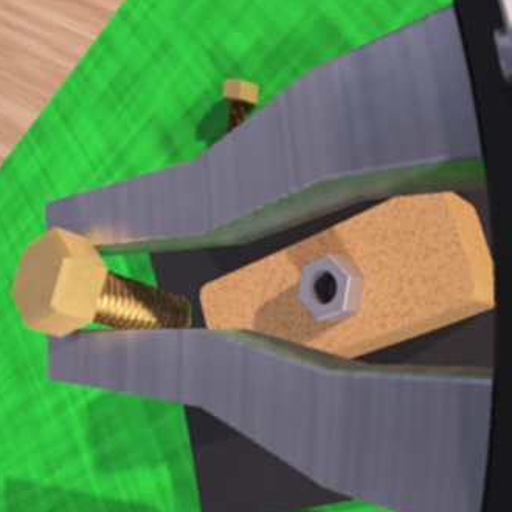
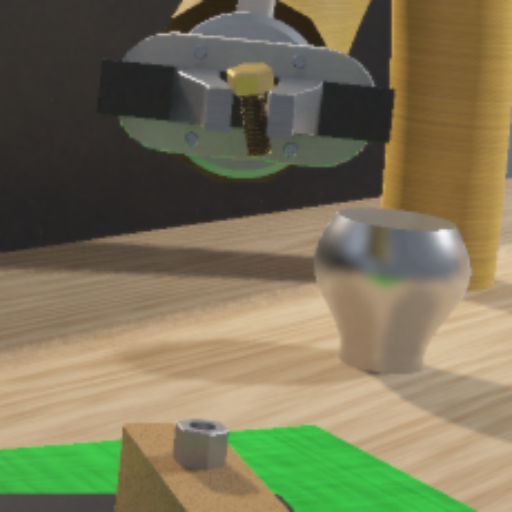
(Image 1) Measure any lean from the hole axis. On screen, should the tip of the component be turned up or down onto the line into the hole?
up

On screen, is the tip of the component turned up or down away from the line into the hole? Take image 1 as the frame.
down

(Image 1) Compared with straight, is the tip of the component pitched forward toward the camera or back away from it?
The tip is pitched forward toward the camera.

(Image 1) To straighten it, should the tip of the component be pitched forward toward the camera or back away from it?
The tip should be pitched back away from the camera.

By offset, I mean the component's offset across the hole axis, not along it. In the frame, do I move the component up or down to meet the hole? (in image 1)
up

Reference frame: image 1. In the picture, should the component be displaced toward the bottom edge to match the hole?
No

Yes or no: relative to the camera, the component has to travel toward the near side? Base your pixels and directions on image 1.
No

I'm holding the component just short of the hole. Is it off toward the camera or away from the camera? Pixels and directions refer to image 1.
It's off toward the camera.
